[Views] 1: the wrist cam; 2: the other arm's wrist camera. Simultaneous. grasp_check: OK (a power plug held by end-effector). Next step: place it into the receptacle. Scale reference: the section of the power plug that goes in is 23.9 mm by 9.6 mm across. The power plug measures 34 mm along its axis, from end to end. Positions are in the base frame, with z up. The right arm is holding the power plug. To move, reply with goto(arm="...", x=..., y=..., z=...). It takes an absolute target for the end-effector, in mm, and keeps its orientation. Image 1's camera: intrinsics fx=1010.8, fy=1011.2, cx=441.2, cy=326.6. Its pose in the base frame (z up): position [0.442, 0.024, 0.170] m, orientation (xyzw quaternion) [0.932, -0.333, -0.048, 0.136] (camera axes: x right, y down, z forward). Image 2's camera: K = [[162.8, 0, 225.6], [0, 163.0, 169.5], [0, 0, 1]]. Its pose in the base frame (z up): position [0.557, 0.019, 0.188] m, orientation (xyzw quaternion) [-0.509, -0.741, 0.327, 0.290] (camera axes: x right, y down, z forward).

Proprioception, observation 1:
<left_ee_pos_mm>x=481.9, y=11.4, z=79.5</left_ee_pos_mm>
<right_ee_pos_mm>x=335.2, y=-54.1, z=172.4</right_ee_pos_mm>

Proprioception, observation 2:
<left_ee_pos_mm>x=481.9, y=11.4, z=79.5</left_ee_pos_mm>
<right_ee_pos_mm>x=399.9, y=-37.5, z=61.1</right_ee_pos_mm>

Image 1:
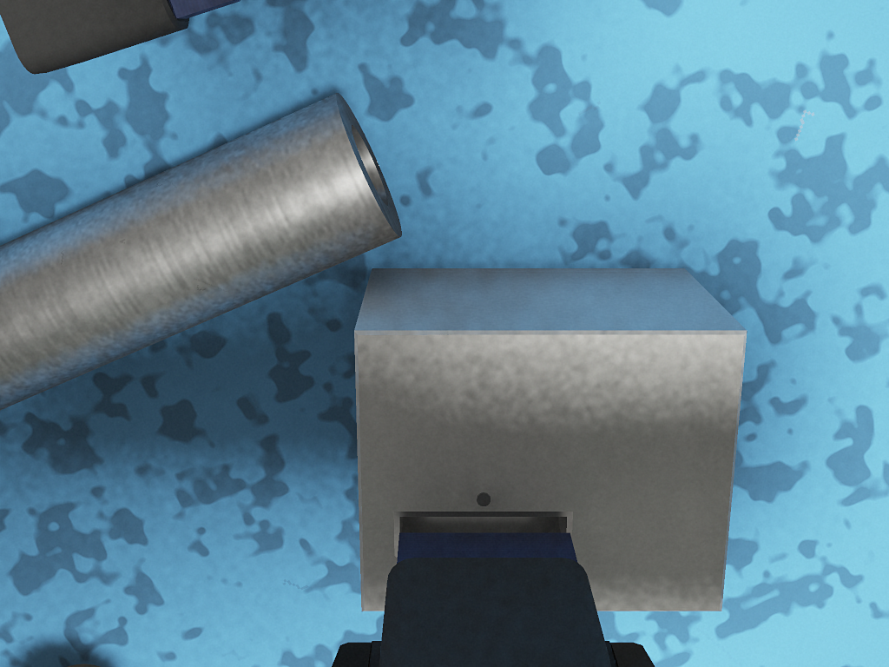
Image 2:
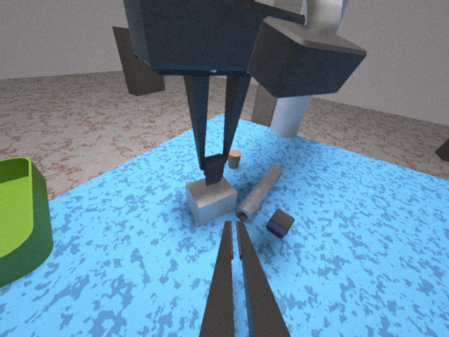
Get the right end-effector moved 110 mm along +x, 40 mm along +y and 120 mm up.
goto(arm="right", x=509.9, y=2.5, z=181.1)
